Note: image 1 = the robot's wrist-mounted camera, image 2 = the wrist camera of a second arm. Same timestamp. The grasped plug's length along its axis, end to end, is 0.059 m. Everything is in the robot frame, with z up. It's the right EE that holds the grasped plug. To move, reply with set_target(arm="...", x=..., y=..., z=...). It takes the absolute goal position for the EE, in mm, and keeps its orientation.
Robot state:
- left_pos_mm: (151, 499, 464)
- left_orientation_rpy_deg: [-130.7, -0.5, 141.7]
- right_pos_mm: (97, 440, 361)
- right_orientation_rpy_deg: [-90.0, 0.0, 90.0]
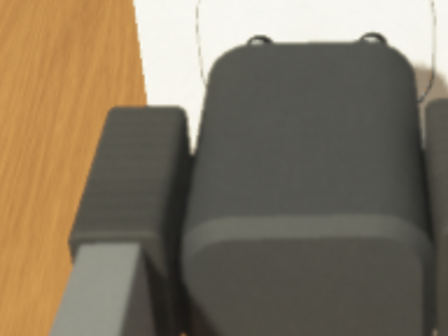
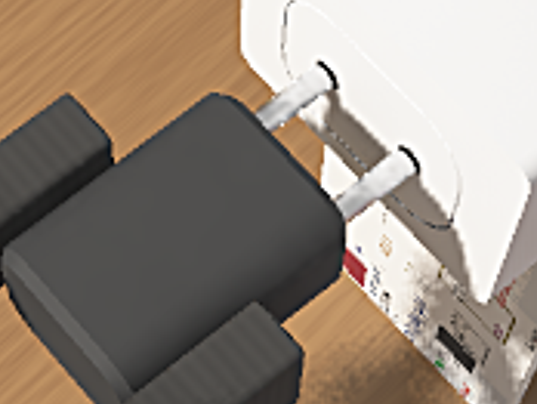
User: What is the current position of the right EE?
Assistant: (97, 440, 361)
